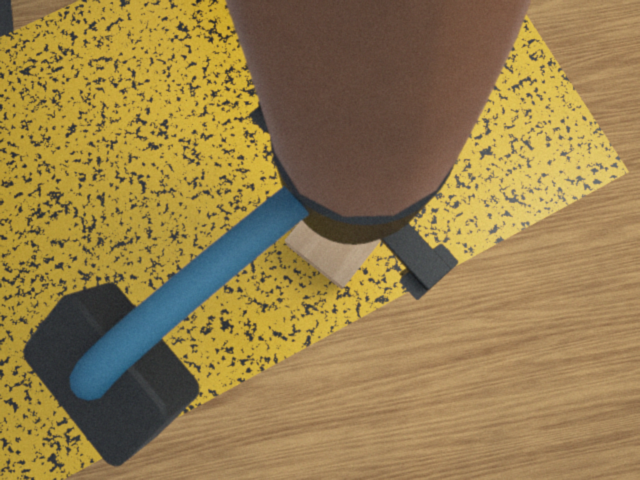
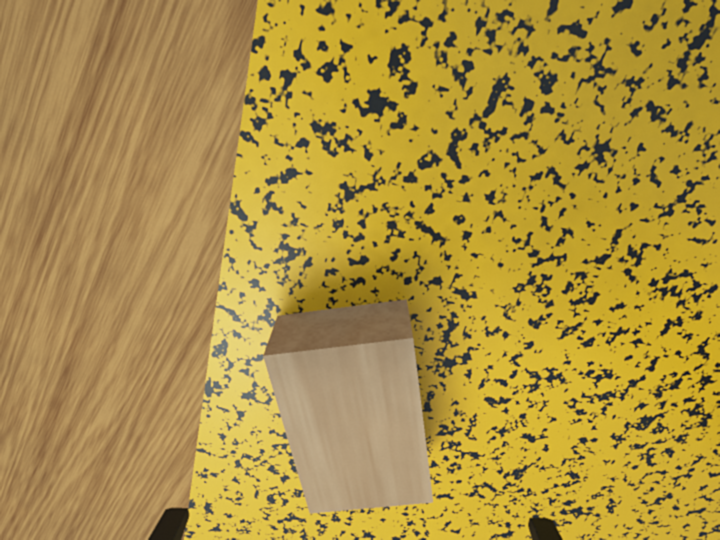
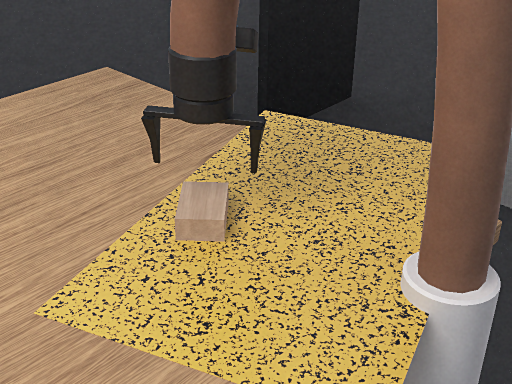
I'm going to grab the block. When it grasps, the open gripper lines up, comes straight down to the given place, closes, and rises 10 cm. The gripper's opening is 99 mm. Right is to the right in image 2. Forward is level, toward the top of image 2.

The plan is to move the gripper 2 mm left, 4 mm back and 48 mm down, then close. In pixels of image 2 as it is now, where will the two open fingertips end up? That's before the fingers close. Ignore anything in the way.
(230, 406) and (482, 412)

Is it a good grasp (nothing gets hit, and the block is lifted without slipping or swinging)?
Yes
